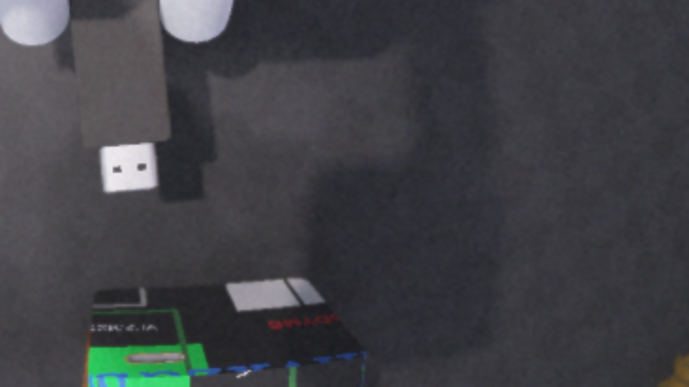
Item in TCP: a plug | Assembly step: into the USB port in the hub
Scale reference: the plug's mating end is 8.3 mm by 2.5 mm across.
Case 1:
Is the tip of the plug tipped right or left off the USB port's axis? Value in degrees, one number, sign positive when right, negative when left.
4
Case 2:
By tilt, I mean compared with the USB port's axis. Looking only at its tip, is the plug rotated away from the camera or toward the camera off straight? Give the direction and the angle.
Toward the camera, 5°
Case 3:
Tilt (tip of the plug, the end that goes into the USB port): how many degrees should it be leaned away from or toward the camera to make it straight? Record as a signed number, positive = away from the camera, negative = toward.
5°
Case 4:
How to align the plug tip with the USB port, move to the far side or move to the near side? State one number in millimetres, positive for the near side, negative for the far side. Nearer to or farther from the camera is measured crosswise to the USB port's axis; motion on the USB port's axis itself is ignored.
2
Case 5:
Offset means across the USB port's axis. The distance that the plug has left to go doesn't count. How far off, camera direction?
2 mm too far from the camera.
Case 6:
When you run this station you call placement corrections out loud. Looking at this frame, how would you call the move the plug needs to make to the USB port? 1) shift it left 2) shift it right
2
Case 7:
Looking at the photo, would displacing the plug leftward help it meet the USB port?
No
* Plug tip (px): (131, 189)
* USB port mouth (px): (155, 358)
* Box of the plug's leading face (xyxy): [103, 186, 158, 192]
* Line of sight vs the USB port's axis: 64°
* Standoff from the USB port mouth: 27 mm
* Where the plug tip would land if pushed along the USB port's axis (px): (134, 354)
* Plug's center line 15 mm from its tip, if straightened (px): (129, 89)
